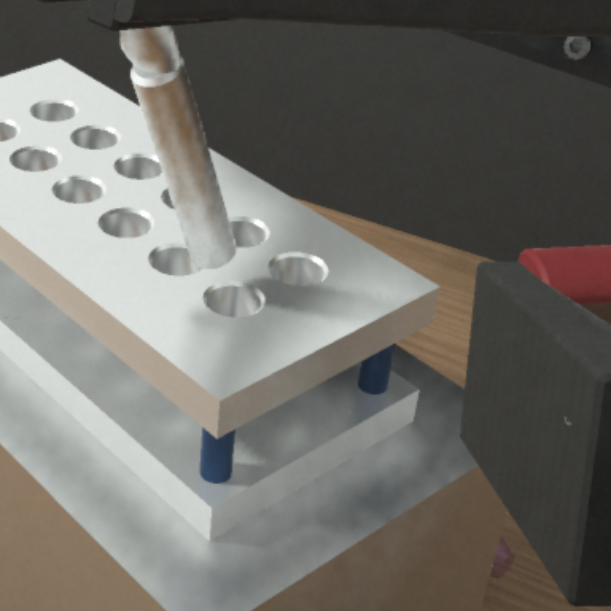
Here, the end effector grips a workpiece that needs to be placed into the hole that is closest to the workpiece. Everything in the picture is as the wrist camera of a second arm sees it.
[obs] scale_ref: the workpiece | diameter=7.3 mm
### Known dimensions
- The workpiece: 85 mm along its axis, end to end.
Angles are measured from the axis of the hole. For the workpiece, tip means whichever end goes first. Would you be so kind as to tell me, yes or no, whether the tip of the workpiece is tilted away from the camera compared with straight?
Yes
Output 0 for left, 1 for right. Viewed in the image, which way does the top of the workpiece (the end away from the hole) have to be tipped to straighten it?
1
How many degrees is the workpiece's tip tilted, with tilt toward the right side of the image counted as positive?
14°
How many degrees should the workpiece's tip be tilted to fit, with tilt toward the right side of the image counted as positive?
-14°
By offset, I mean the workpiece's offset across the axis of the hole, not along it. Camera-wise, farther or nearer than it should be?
Farther
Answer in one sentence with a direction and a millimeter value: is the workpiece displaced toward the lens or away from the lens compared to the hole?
It is displaced 2.9 mm away from the lens.
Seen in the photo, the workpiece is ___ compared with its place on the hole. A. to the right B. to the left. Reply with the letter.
B
